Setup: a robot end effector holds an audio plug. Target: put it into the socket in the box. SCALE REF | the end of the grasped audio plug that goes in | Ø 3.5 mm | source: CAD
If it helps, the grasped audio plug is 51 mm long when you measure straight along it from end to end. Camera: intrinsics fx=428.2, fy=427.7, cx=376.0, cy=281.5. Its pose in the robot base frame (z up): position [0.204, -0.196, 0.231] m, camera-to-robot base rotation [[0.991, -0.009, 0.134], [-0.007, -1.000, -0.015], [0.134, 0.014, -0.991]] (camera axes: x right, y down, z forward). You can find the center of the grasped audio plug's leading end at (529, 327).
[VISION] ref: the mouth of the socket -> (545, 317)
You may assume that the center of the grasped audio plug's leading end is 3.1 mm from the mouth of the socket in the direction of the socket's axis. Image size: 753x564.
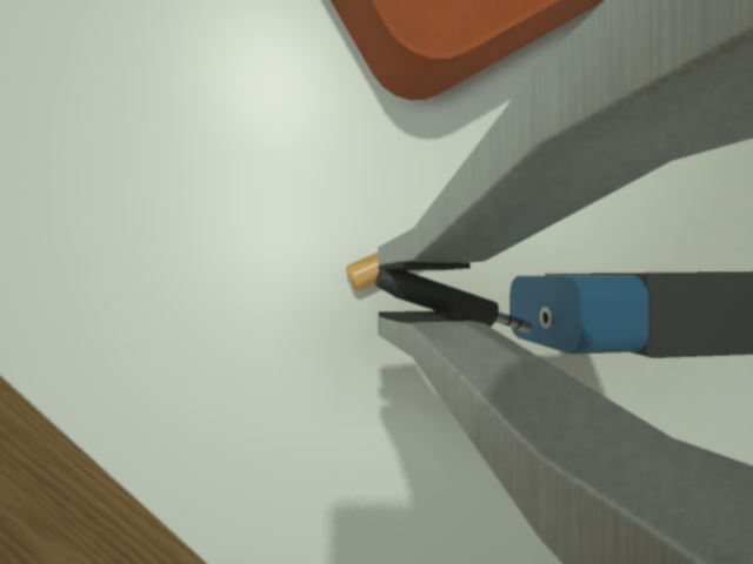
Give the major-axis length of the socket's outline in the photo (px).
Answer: 12 px
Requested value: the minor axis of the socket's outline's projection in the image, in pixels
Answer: 6 px
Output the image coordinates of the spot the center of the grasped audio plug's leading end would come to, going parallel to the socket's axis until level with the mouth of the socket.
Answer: (539, 327)
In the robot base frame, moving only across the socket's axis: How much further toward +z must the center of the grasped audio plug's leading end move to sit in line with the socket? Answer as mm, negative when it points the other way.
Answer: 3.7
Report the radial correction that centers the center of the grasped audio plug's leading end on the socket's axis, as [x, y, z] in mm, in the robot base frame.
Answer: [0.0, 3.4, 3.7]
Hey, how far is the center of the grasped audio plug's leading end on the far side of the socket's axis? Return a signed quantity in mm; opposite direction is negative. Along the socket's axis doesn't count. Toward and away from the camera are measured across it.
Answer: 4.1
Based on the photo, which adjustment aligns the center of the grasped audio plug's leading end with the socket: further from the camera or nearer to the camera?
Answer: Nearer
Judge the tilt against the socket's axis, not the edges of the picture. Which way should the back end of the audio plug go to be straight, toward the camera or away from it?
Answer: Away from the camera, by 9°.
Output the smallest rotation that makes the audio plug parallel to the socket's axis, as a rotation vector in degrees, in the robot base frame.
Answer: [0, -6, 19]
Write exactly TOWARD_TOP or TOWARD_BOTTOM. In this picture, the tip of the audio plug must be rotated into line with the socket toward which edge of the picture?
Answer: TOWARD_TOP
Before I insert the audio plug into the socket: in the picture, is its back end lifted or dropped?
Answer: Lifted
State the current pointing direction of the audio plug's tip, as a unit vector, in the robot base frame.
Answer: [0.94, -0.32, -0.11]
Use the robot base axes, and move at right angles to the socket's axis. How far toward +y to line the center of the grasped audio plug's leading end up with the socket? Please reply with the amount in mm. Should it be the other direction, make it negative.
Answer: 3.4
